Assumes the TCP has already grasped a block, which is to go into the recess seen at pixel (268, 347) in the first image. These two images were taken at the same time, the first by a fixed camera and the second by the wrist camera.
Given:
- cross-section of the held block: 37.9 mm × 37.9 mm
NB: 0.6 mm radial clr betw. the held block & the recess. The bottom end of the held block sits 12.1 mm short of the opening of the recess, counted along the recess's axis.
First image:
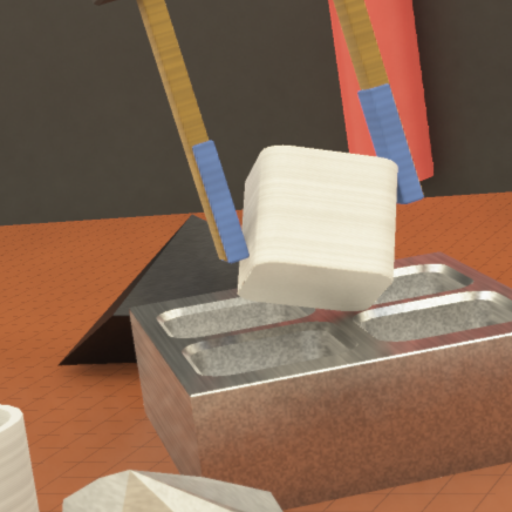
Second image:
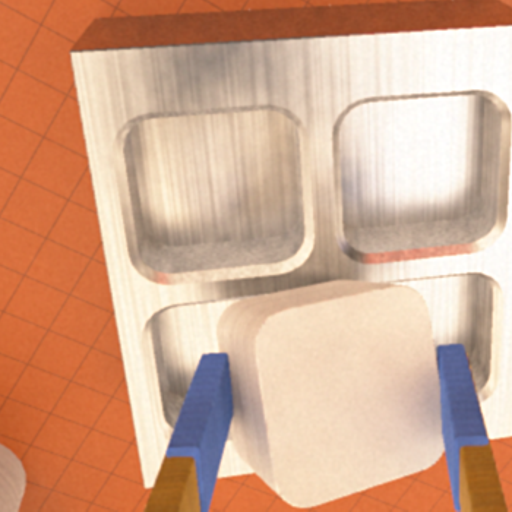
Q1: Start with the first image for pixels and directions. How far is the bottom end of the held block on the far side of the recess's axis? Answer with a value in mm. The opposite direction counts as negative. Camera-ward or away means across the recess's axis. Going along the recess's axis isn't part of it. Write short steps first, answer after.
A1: The first image: leading end at [313, 287], recess at [268, 347]
The second image: leading end at [302, 369], recess at [236, 371]
Let g be the gap along the axis, d the offset away from the first image's camera, and s the offset to the right in the first image
s ≈ 14.4 mm
In the first image it looks 14.1 mm out along the axis: 0.97 g + 0.23 d = 14.1
In the second image it looks 0.4 mm out along the axis: 0.6 g - 0.8 d + 0.09 s = 0.4
Solving: g = 12.1 mm, d = 10.2 mm
Answer: 10.2

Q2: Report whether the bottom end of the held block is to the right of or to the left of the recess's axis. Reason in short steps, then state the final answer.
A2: Leading end at [313, 287], recess at [268, 347]
Gap along the axis ≈ 12.1 mm
Pushed straight in, it lands at [319, 331]
Its miss has a component of 53.4 px right
Scale that way ≈ 3.71 px/mm
Offset = 53.4 / 3.71 = 14.4 mm
Answer: right

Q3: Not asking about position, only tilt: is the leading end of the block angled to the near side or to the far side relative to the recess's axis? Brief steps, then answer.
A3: If it were straight, the block would be seen about 78° from end-on
It's seen about 107° from end-on
Its tail end leans 107 - 78 = 29° to the far side, so its leading end points to the near side
Answer: near side

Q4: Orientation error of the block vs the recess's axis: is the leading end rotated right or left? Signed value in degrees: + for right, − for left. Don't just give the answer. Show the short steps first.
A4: Leading end at [313, 287]
30 mm back along its center line: [319, 184]
If it were straight, that would be at [298, 179]
The difference has a component of 20.8 px right
At about 3.67 px/mm, that's 20.8 / 3.67 = 5.7 mm
Its tail end leans asin(5.7 / 30) = 11° that way, so its leading end points left
Answer: -11

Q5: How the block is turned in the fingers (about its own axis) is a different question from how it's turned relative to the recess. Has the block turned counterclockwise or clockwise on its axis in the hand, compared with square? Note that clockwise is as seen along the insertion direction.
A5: counterclockwise
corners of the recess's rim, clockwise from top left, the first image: [184, 345], [321, 320], [356, 349], [209, 377]
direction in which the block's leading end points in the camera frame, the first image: [-0.04, 0.94, -0.33]
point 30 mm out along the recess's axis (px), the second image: [237, 457]
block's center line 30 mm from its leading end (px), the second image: [351, 389]
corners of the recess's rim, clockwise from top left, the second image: [146, 314], [309, 296], [317, 422], [166, 443]
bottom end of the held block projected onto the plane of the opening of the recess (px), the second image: [298, 339]
